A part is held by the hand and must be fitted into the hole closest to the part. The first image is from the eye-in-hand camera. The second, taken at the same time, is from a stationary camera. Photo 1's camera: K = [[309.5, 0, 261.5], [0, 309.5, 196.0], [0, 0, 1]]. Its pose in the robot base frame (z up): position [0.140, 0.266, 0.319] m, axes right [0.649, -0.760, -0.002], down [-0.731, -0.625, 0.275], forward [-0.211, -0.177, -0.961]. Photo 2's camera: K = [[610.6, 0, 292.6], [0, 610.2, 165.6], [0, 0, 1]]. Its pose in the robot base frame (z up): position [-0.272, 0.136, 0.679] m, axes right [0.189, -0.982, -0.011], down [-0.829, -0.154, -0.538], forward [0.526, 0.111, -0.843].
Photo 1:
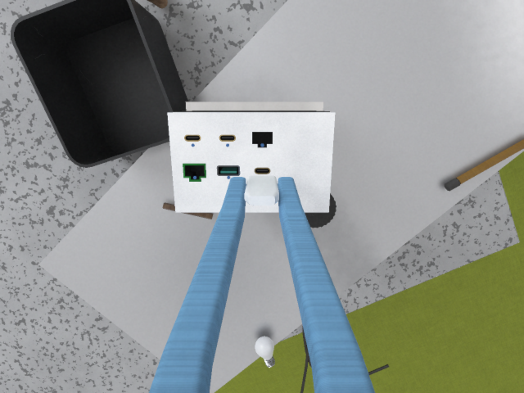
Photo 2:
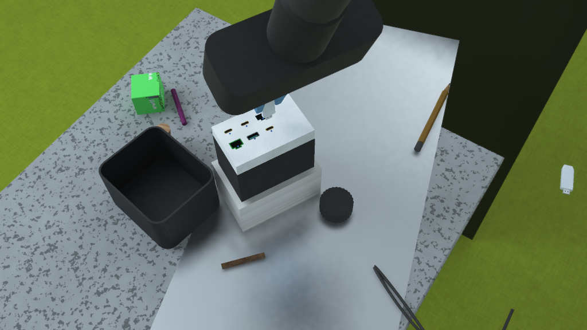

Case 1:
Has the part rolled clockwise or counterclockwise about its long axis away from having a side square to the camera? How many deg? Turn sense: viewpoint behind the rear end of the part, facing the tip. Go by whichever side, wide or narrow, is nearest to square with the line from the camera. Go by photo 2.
Unclear from this view: somewhere between 8 deg clockwise and 30 deg counterclockwise. A closer look or another angle would help.
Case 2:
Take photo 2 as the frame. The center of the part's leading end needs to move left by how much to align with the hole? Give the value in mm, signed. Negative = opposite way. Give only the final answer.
0.0
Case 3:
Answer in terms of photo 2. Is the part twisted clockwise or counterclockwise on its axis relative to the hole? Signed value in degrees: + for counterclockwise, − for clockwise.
0
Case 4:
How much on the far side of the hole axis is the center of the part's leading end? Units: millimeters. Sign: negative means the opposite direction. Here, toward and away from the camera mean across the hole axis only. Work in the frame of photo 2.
0.0
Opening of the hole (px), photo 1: (262, 170)
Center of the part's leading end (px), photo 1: (262, 177)
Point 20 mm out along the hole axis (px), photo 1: (262, 178)
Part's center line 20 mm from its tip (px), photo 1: (262, 186)
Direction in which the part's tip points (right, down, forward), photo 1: [0.01, -0.28, 0.96]
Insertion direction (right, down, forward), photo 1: [0.00, -0.28, 0.96]
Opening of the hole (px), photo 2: (269, 128)
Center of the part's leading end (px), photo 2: (268, 118)
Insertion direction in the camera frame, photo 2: [0.01, 0.54, 0.84]
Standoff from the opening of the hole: 19.0 mm
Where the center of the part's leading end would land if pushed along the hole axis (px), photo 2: (269, 128)
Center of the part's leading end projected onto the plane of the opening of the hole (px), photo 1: (262, 170)
